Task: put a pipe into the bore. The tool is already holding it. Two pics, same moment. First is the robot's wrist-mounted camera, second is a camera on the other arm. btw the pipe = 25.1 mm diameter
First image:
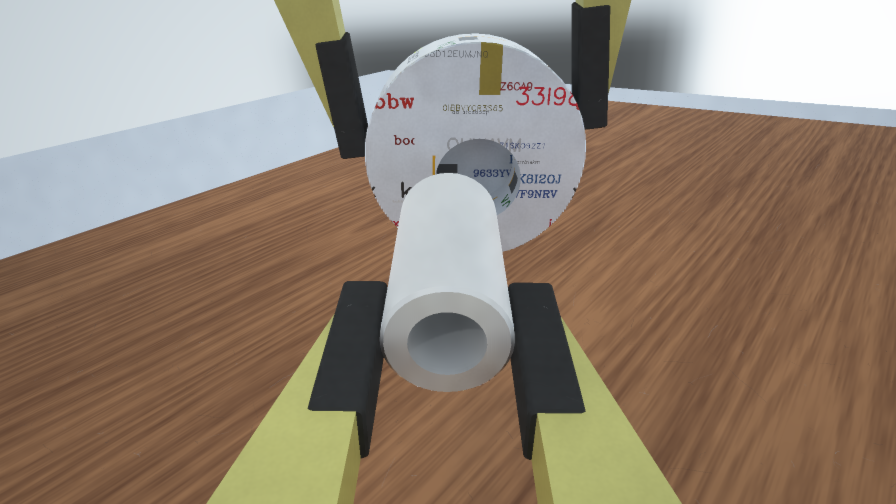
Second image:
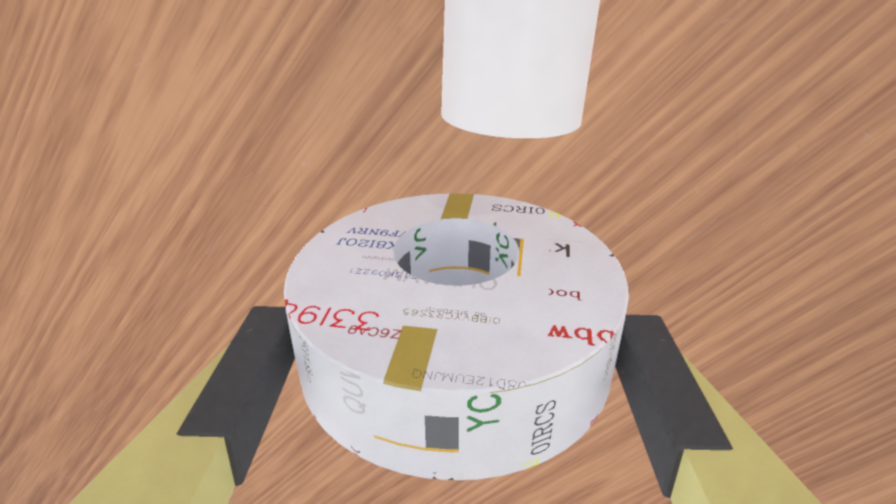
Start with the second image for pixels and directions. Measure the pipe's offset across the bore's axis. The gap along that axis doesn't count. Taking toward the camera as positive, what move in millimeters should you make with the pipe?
-1.4 mm
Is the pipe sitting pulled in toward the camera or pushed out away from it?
Pulled in toward the camera, 1.4 mm.
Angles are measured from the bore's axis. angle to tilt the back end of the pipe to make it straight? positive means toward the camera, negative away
+3.3°
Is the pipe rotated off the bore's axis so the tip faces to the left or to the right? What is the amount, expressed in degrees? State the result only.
2.0° left
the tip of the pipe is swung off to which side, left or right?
left
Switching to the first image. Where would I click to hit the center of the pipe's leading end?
(448, 217)
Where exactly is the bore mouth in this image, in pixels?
(477, 180)
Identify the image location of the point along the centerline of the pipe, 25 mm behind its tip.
(447, 267)
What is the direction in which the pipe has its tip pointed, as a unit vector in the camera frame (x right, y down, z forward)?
[0.01, -0.51, 0.86]
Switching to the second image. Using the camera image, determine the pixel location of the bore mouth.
(456, 249)
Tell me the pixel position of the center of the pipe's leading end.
(510, 116)
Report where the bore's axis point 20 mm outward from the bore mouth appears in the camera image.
(456, 161)
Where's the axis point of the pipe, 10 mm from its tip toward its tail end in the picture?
(516, 59)
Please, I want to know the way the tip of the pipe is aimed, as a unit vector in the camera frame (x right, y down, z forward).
[-0.04, 0.87, 0.49]
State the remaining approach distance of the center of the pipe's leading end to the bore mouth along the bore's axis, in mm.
29.6 mm
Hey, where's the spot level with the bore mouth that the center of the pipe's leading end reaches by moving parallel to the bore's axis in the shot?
(502, 254)
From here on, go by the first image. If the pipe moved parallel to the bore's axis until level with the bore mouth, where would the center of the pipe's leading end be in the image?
(446, 179)
